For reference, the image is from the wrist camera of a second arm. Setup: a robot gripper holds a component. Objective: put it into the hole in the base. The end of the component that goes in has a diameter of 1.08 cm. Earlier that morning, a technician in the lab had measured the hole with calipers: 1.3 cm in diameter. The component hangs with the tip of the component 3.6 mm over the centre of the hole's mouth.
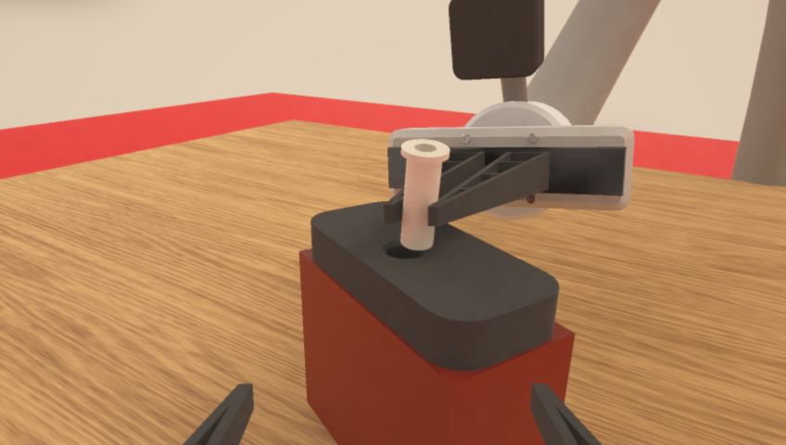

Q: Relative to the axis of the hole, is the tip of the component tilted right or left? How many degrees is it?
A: 3° left
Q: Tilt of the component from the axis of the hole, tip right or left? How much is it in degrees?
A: 3° left
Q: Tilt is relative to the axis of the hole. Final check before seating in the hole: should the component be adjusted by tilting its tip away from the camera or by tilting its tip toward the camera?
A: It should be adjusted by tilting its tip 8° toward the camera.
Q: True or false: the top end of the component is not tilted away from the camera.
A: True
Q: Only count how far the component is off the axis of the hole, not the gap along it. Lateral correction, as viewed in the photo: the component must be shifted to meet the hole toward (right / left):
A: Left
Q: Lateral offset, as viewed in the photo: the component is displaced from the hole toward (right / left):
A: Right
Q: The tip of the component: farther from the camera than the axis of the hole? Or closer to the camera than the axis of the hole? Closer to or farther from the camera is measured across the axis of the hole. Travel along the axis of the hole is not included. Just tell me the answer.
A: Closer
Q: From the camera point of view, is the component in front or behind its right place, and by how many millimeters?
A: In front, 1.7 mm
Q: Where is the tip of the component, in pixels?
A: [416, 241]
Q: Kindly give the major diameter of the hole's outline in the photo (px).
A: 38
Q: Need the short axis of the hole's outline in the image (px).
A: 15
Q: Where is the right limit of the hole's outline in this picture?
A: [424, 249]
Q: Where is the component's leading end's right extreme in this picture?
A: [433, 242]
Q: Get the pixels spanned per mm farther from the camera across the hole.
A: 1.2
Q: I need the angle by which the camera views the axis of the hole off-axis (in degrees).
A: 66
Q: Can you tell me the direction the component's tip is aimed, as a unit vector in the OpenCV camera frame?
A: [-0.06, 0.87, 0.49]
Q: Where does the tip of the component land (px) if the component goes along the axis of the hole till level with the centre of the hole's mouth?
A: [416, 251]
